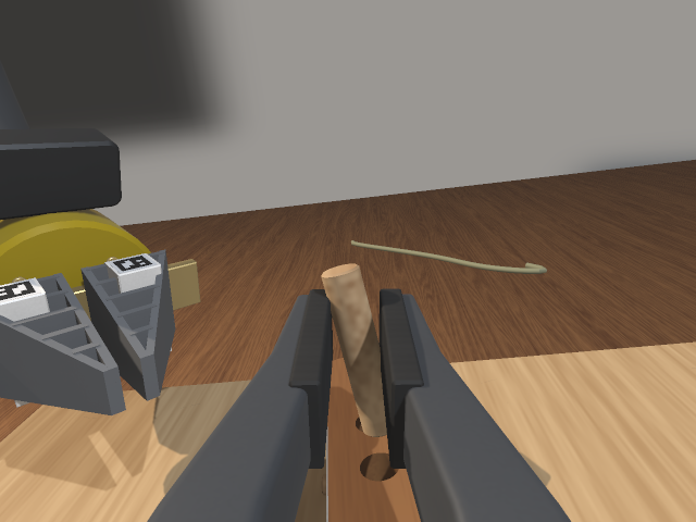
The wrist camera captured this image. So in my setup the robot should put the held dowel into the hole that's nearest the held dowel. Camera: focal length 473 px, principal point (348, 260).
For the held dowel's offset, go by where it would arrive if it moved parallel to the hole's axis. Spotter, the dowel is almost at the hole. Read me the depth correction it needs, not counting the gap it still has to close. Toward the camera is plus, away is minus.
+3.5 mm

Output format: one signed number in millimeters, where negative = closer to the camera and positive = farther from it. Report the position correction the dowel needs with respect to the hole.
-3.5

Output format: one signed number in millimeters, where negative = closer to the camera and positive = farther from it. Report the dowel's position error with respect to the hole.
3.5

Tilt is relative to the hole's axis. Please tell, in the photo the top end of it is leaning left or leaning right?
left

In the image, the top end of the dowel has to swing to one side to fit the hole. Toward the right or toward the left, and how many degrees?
Toward the right, 7.1°

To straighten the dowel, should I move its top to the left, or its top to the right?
Top to the right

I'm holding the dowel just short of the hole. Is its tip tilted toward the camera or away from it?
Toward the camera.

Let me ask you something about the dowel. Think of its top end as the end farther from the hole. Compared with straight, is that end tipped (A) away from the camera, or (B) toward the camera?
A

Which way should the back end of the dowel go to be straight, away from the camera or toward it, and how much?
Toward the camera, 5.7 degrees.

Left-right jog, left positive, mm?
1.5 mm

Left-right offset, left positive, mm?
-1.5 mm

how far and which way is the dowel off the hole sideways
1.5 mm right
